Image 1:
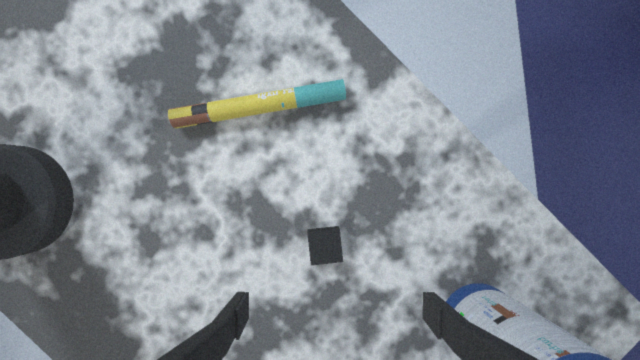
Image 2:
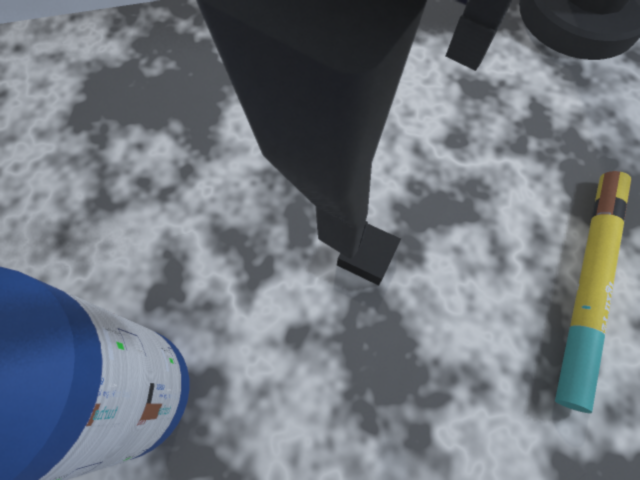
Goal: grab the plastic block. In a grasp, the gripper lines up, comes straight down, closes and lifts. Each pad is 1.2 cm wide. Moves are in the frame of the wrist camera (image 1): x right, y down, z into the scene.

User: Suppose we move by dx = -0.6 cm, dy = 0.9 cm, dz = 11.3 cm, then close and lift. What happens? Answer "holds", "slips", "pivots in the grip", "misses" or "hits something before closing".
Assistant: holds

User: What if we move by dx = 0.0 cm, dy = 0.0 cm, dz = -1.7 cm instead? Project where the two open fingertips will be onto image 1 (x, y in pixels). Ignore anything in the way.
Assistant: (238, 324) and (438, 324)

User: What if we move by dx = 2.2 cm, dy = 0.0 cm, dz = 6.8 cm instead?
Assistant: (306, 261) and (419, 262)

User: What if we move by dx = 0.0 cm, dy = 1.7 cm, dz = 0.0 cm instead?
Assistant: (249, 344) and (422, 343)

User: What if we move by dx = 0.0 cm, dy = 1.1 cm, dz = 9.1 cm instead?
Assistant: (278, 267) and (380, 267)
